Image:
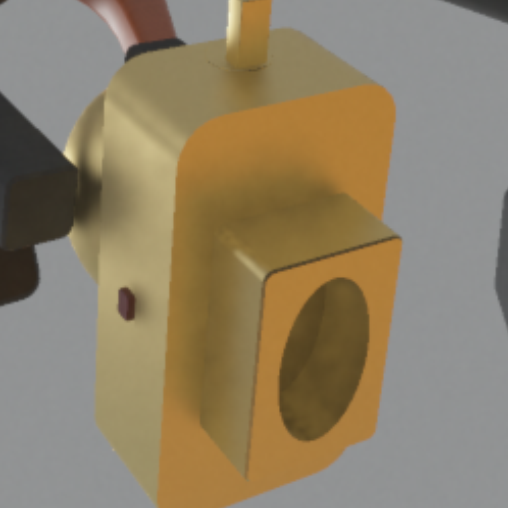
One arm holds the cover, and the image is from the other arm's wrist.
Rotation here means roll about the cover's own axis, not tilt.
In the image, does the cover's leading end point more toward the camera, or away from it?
toward
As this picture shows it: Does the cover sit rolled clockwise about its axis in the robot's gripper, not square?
no
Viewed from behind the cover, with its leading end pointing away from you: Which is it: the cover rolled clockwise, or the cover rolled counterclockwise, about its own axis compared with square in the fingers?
clockwise
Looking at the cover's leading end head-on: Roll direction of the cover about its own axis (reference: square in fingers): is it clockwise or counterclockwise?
counterclockwise
